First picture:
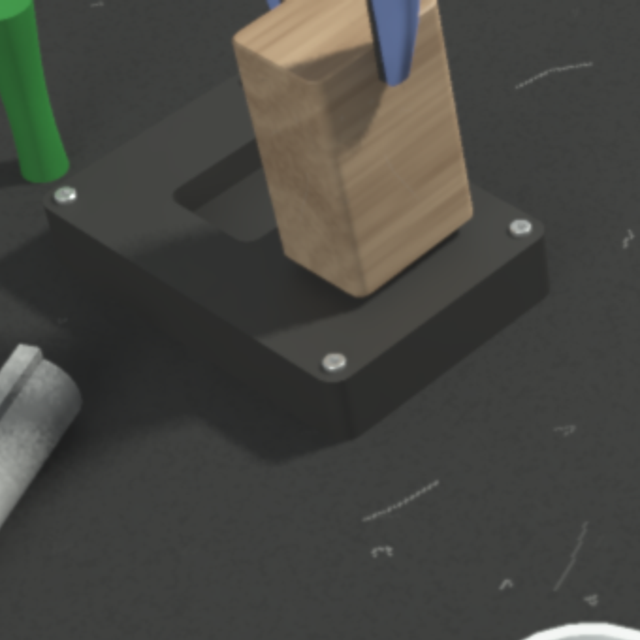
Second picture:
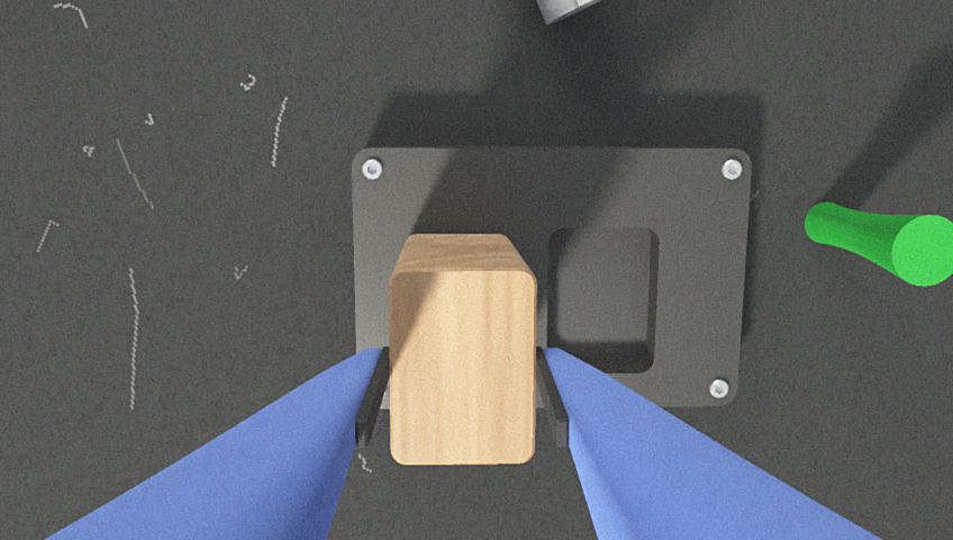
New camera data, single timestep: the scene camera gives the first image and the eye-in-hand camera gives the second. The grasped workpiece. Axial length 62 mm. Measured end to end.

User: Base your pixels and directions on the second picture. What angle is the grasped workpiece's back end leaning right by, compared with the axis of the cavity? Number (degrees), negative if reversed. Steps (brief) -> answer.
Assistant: Tip at [457, 305]
50 mm back along its center line: [461, 352]
If it were straight, that would be at [460, 360]
The difference has a component of 1.2 px right
At about 4.82 px/mm, that's 1.2 / 4.82 = 0.2 mm
Its back end leans asin(0.2 / 50) = 0° that way
Final answer: 0
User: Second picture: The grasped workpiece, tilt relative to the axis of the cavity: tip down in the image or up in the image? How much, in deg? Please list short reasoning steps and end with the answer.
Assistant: Tip at [457, 305]
50 mm back along its center line: [461, 352]
If it were straight, that would be at [460, 360]
The difference has a component of 8.5 px up in the image
At about 4.65 px/mm, that's 8.5 / 4.65 = 1.8 mm
Its back end leans asin(1.8 / 50) = 2° that way, so its tip points down in the image
Final answer: Down, 2°
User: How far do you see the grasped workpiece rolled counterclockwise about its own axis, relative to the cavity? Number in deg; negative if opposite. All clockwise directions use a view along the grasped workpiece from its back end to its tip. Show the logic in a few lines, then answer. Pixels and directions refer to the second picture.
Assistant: Across its tip, its midline runs from [407, 306] to [508, 305]
Matched to the cavity, that would run from [407, 306] to [508, 305]
So it's rolled about 0°
Final answer: 0
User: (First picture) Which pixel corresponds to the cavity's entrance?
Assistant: [268, 179]
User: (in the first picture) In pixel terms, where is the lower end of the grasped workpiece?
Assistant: [379, 233]
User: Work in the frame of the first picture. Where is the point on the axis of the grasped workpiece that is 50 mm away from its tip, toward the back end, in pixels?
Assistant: [344, 64]
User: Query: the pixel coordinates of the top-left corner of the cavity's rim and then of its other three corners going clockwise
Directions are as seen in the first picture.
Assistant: [164, 196], [288, 116], [371, 163], [247, 246]
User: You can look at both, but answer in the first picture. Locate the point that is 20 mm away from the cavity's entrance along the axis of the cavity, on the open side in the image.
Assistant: [255, 113]
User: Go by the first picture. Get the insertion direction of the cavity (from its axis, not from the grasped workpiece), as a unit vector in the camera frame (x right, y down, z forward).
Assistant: [0.02, 0.69, 0.72]
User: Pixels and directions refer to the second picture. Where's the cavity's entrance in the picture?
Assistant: [602, 302]
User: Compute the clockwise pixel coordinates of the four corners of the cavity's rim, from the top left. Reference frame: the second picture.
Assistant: [548, 228], [660, 227], [653, 373], [546, 373]
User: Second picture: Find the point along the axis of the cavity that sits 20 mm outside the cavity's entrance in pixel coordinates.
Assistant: [617, 319]
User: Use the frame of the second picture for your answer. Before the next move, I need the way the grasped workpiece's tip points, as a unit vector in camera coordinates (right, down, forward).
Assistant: [-0.03, -0.14, 0.99]
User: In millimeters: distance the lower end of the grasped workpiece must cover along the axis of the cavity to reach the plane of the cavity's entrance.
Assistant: 3.5 mm
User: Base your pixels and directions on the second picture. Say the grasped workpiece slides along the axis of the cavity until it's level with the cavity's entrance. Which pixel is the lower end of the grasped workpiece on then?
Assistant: [457, 303]
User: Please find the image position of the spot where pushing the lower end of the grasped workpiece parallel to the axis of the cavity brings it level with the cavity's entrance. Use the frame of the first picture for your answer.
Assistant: [381, 244]
